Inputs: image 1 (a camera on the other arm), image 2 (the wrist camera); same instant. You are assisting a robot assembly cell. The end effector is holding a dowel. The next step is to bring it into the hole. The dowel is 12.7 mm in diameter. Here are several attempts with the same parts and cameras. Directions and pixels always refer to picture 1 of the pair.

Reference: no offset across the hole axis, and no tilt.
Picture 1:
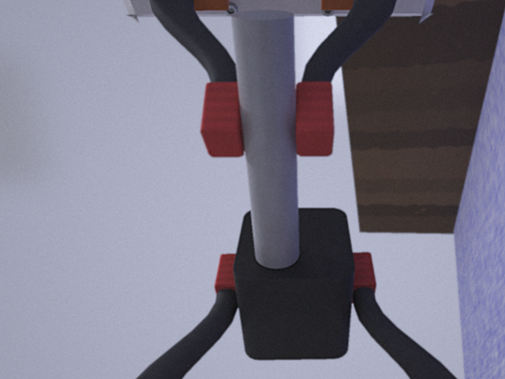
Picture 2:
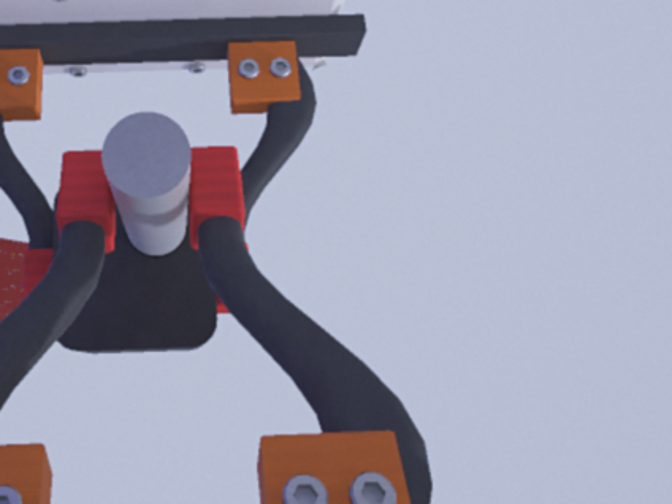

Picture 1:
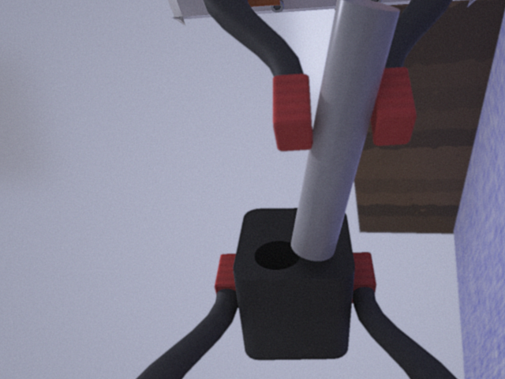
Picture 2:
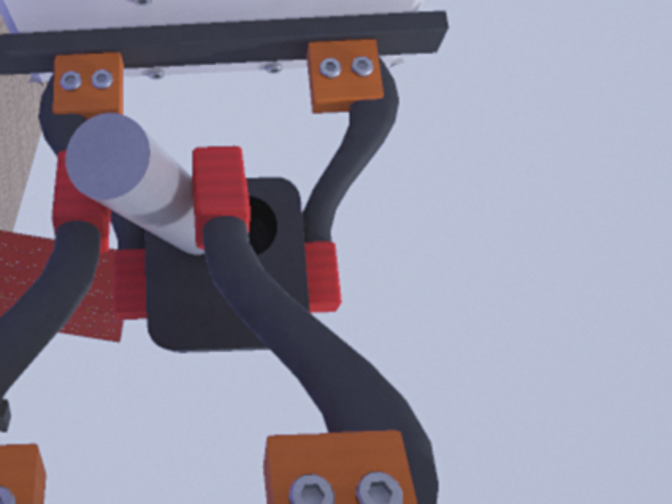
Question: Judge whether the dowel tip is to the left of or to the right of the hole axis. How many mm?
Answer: Right, 10.3 mm

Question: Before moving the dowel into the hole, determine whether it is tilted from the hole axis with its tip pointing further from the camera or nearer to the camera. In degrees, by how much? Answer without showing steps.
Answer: Further, 1 deg

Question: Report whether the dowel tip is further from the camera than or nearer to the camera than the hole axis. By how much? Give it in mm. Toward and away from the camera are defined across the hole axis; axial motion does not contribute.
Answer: Nearer, 0.6 mm

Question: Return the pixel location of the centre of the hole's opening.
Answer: [277, 254]

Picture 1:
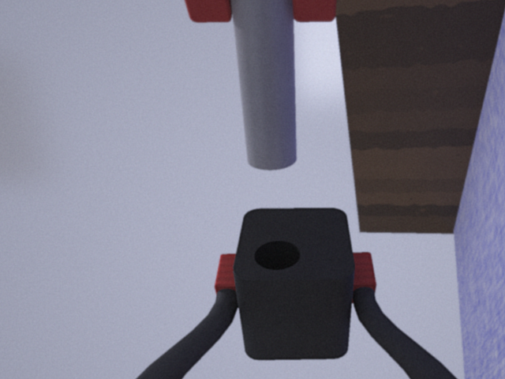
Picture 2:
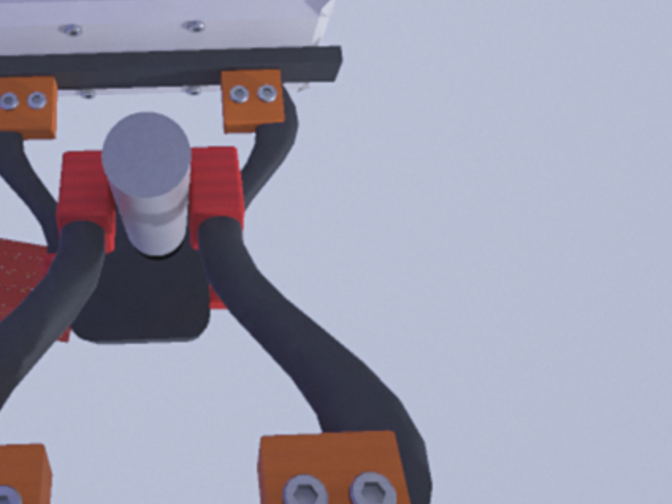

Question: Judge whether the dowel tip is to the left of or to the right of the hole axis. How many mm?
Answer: Right, 0.1 mm

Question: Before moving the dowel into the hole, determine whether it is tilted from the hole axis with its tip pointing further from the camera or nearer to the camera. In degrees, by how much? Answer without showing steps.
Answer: 0 deg

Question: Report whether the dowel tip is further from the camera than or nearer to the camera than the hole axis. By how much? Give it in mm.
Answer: Further, 2.8 mm

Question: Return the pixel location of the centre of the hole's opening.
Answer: [277, 254]

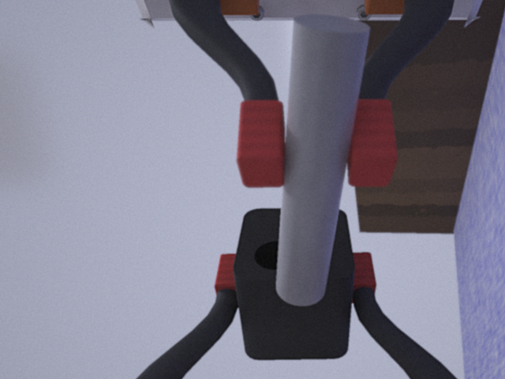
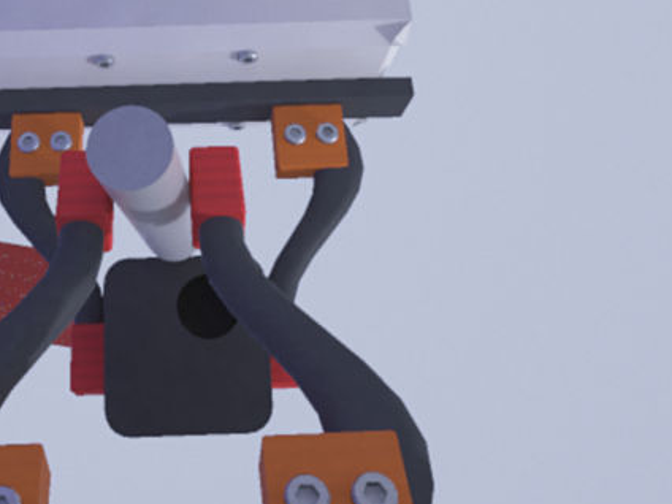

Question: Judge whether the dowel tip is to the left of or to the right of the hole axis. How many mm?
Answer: Right, 6.0 mm

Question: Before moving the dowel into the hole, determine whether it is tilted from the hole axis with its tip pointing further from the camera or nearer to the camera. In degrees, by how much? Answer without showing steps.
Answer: Further, 3 deg

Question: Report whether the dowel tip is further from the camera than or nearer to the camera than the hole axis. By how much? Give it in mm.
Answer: Nearer, 16.1 mm

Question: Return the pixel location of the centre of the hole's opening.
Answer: [277, 254]
